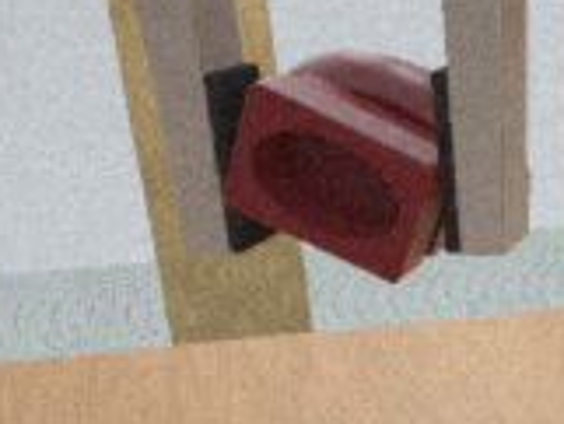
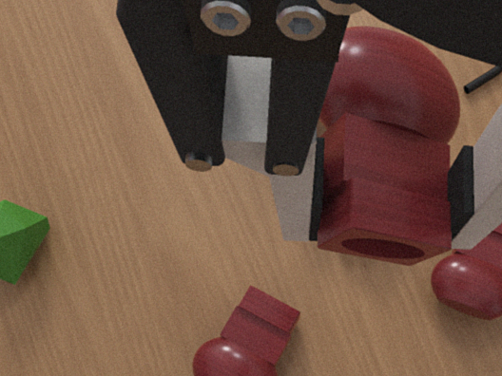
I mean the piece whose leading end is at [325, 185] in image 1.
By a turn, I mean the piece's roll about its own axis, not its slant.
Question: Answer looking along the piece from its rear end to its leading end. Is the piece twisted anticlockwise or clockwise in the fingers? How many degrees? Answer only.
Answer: Anticlockwise, 24 degrees
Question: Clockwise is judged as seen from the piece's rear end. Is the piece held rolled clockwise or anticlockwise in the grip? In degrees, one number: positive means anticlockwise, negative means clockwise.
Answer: 24
